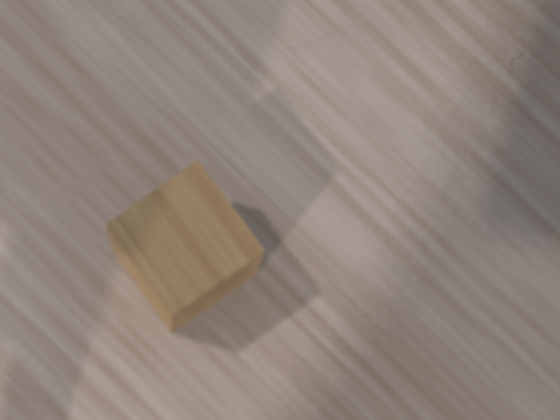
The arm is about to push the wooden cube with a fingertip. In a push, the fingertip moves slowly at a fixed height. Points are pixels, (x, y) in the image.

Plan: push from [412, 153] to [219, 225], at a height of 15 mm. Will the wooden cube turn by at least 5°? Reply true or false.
false
